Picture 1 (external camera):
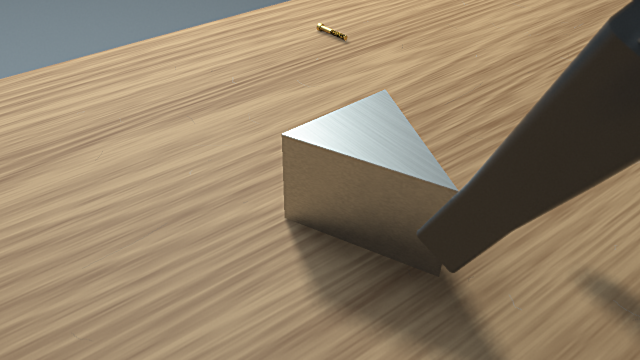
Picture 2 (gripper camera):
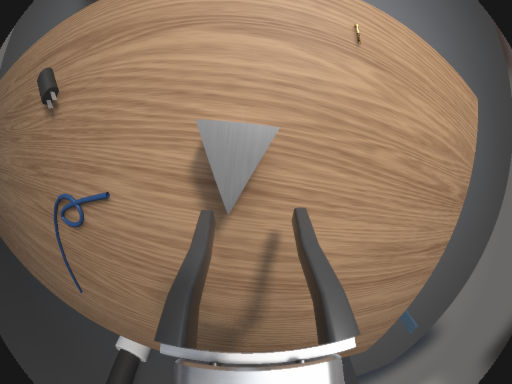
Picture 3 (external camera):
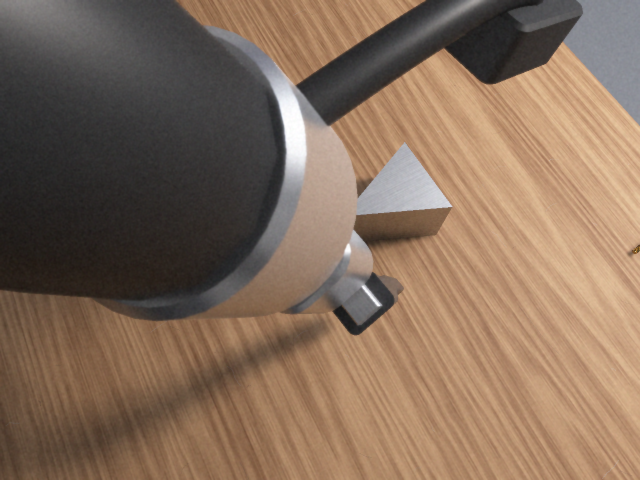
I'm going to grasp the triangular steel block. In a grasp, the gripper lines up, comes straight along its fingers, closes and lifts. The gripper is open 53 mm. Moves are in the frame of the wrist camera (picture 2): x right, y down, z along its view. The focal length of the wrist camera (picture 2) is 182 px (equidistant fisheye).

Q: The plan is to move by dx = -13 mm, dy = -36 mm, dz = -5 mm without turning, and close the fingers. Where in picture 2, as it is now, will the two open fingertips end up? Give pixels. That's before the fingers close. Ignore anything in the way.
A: (194, 164) and (274, 161)

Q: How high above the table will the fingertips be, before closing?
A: 24 mm

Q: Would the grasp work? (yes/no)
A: yes

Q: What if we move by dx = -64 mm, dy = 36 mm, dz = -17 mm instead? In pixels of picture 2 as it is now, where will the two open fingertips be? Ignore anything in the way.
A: (129, 265) and (194, 273)

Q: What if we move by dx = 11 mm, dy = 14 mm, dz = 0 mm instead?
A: (230, 238) and (306, 235)

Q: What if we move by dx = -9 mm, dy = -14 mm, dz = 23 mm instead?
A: (209, 196) and (276, 194)
